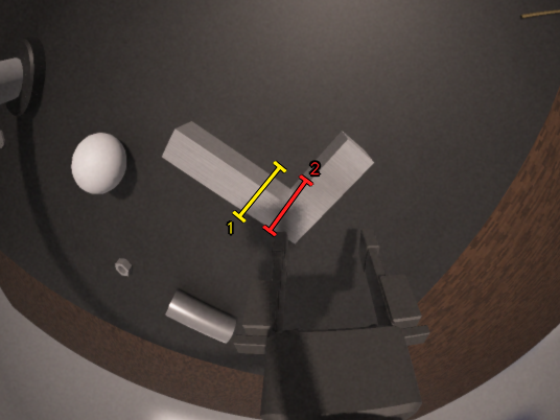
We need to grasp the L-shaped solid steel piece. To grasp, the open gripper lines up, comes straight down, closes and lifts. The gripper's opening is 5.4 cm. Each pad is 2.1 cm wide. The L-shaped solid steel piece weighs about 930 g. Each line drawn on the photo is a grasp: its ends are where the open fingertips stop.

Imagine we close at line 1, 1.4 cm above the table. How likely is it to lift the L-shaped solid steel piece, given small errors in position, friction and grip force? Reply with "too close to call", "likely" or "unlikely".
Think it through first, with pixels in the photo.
Open fingertips: [239, 216] and [279, 166]
Way in: clear.
The fingers overlap it by 1.4 cm from their tips.
Width at the pads: 2.4 cm
Once gripped, the pads press on it head-on.
Weight: about 930 g
Center of mass: [270, 179], 1.4 cm horizontally from the middle of where it's gripped
The pads can hold that.
Answer: likely
